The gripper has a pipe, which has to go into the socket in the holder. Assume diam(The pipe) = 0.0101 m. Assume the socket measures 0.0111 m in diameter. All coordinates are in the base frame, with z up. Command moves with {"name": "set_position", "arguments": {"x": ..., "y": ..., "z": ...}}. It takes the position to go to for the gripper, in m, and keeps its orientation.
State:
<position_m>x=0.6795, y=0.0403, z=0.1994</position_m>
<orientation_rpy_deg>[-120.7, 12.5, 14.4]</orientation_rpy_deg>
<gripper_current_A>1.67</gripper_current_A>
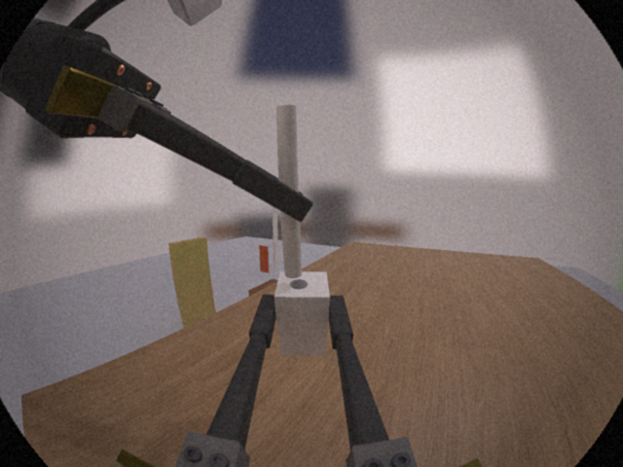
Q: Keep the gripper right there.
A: {"name": "set_position", "arguments": {"x": 0.6795, "y": 0.0403, "z": 0.1994}}
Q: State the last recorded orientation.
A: [-120.7, 12.5, 14.4]
